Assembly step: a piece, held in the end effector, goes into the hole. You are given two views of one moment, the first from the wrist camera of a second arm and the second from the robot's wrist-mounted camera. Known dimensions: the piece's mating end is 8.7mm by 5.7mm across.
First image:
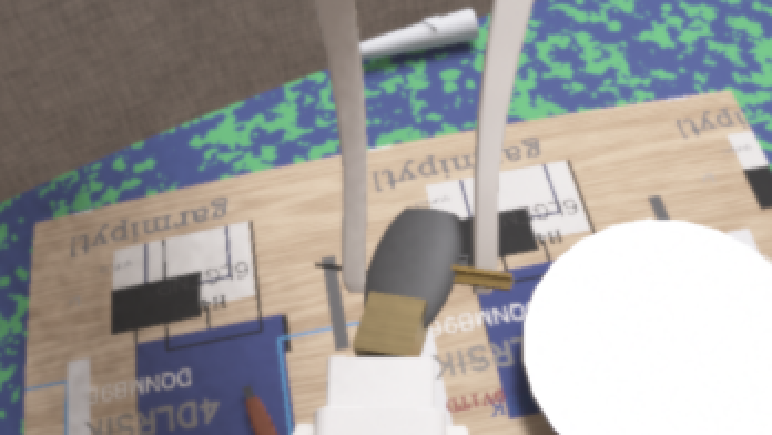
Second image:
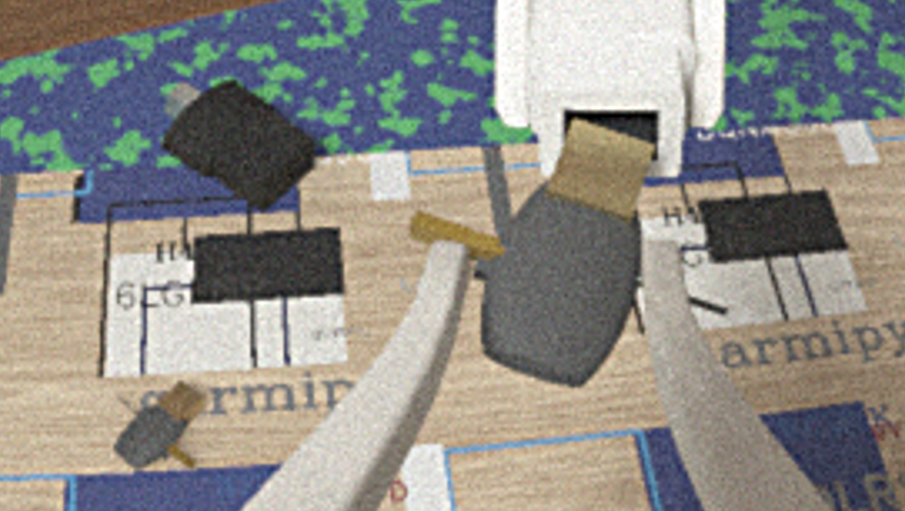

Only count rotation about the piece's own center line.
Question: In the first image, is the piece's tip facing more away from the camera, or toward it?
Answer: Toward

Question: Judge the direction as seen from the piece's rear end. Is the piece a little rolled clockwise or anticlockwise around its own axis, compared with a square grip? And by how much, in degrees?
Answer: Clockwise, 10 deg

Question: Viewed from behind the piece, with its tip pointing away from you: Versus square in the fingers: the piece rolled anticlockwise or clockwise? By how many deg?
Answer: Clockwise, 10 deg

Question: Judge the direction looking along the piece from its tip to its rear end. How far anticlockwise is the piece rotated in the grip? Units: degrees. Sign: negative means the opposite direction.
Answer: 10
